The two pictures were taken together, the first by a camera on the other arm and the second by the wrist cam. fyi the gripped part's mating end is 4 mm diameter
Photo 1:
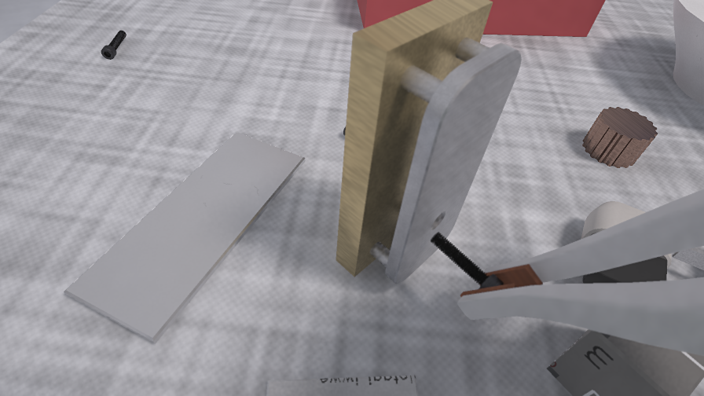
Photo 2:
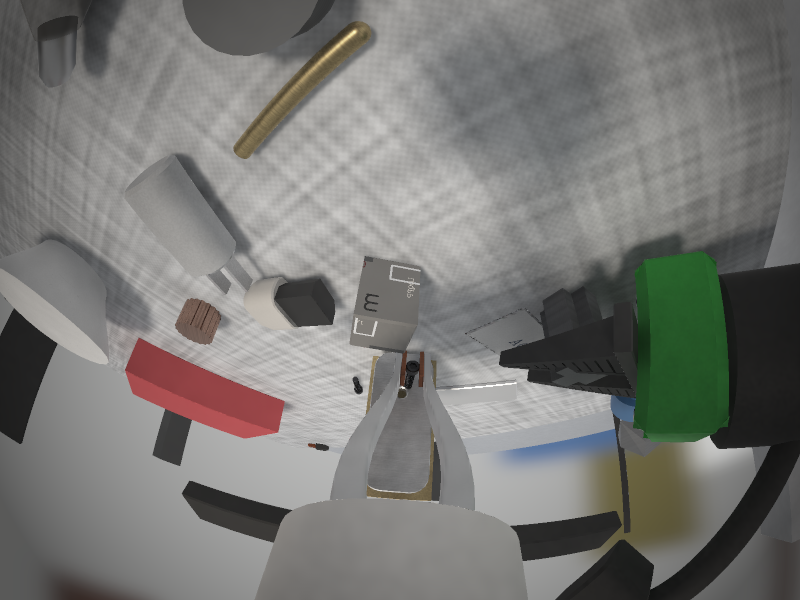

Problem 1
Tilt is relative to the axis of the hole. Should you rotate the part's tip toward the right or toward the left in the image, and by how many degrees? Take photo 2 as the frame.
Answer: Toward the right, 3°
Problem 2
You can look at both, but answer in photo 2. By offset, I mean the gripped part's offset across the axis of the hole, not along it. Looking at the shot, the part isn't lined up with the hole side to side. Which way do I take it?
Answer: Left
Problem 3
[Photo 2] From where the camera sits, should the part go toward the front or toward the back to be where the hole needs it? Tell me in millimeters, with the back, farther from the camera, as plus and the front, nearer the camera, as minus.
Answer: -3.3 mm
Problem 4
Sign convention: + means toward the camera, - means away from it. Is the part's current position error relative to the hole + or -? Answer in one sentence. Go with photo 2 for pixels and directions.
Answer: The error is -.
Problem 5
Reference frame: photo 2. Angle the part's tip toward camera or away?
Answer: away
